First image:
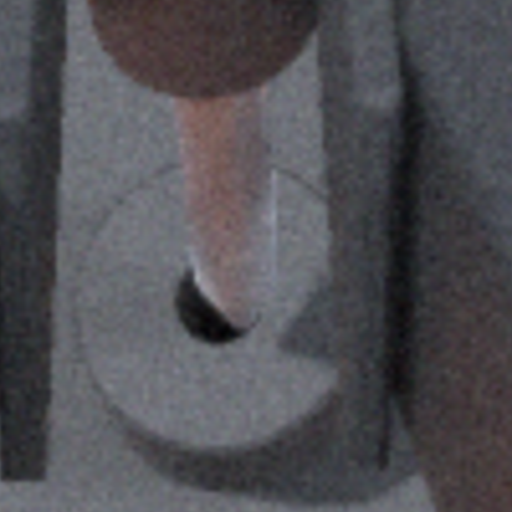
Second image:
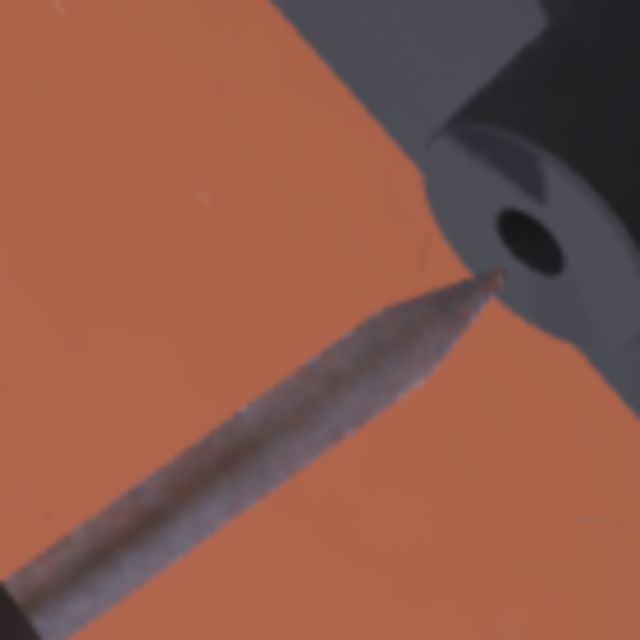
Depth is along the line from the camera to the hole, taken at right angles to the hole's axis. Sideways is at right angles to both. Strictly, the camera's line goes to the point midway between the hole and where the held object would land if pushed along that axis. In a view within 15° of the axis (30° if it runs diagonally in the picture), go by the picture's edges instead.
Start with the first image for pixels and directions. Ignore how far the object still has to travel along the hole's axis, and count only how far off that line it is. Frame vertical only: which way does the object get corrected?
Toward the top

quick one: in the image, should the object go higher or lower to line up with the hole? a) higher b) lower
a

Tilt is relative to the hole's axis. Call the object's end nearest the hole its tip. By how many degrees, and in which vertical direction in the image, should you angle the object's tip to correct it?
13° up

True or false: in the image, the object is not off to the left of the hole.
True

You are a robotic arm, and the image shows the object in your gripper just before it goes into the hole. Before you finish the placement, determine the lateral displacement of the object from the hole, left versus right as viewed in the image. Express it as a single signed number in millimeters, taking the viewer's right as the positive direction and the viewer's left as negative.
+2 mm

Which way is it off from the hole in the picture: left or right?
Right
